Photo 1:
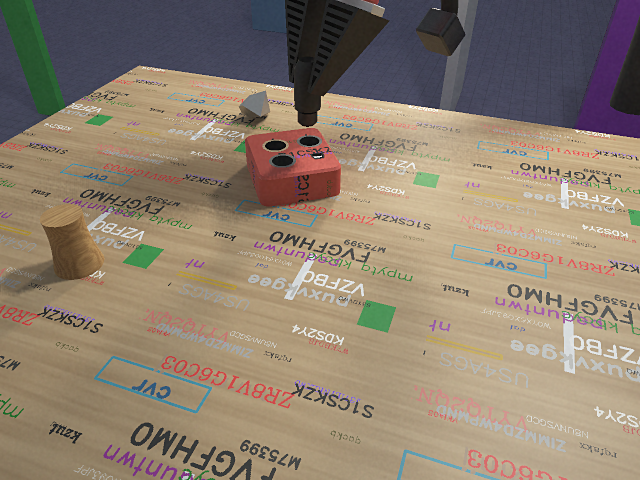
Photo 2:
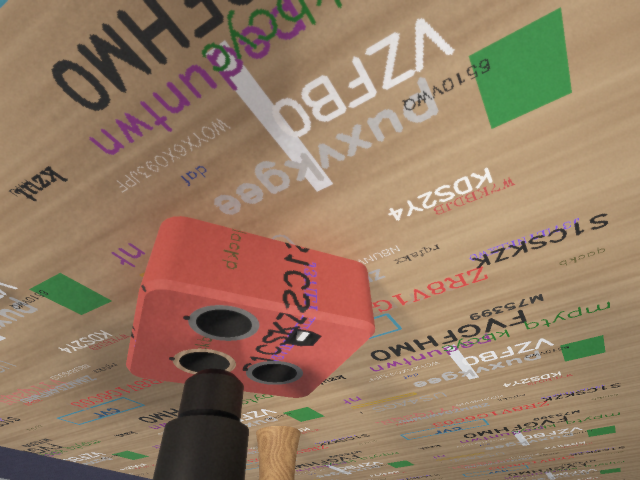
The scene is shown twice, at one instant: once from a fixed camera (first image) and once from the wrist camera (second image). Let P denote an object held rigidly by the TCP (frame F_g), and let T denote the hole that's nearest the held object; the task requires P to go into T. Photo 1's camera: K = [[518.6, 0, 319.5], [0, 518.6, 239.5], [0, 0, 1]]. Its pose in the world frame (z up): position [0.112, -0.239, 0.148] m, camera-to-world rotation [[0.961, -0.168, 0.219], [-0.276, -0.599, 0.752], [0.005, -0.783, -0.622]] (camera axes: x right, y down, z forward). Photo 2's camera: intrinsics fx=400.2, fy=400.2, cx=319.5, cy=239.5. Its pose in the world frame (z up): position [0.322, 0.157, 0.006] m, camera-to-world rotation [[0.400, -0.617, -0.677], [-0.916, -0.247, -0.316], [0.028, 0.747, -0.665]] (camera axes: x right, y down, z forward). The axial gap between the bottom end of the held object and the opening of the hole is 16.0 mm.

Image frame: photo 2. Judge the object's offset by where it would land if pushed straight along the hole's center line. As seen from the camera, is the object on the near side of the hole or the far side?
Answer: far
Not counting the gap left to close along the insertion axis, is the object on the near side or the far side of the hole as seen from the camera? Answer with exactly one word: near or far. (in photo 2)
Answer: far
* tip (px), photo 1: (307, 123)
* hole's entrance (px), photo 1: (309, 141)
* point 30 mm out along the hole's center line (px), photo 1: (309, 107)
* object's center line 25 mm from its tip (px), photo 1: (307, 94)
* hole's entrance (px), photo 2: (224, 324)
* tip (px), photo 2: (215, 377)
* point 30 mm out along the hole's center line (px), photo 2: (208, 428)
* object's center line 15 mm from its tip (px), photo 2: (206, 434)
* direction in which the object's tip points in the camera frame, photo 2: [-0.02, -0.73, 0.68]
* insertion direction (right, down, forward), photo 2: [-0.03, -0.75, 0.66]
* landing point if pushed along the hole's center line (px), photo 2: (223, 326)
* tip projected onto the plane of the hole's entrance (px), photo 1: (307, 141)
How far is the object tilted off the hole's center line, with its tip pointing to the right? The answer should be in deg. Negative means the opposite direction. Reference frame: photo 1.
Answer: -1
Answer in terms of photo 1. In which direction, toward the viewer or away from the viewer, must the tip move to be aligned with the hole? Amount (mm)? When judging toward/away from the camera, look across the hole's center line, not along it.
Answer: 0.6 mm away
